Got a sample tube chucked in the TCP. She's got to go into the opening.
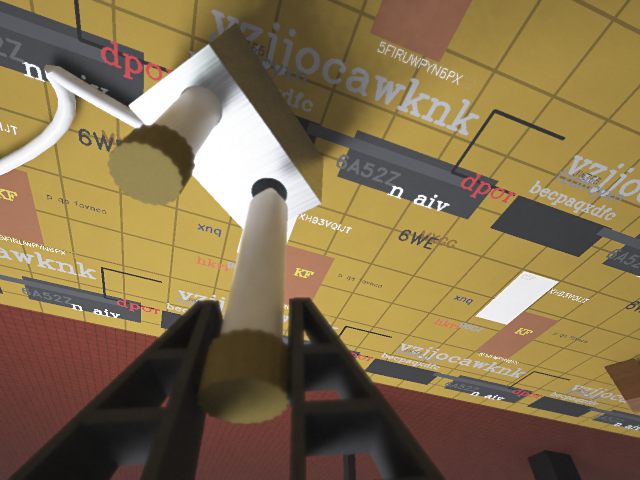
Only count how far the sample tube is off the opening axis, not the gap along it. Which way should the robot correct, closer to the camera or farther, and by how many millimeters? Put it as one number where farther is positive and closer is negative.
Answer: +5.7 mm

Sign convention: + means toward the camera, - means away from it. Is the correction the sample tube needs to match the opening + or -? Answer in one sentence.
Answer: The correction is -.

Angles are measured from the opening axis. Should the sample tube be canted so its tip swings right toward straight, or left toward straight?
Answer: Right

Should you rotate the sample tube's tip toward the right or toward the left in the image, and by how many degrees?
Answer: Toward the right, 4°

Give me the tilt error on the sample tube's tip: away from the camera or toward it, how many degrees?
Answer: Away from the camera, 4°

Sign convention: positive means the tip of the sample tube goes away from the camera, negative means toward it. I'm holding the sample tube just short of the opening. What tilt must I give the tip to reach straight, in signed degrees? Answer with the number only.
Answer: -4

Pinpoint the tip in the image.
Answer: (270, 191)

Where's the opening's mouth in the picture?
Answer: (269, 193)

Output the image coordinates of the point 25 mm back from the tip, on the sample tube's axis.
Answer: (265, 228)

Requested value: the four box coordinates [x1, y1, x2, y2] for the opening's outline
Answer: [250, 177, 287, 208]

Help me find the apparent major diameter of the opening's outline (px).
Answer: 37

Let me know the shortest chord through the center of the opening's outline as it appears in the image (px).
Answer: 30

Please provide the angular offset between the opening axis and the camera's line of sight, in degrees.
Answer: 34

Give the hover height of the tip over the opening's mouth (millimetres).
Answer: 7.0

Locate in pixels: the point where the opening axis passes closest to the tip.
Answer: (266, 202)

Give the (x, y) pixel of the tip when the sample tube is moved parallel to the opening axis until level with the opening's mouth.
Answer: (272, 182)

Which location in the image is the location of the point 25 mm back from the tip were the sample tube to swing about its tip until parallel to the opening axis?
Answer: (260, 231)

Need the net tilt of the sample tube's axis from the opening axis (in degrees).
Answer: 6
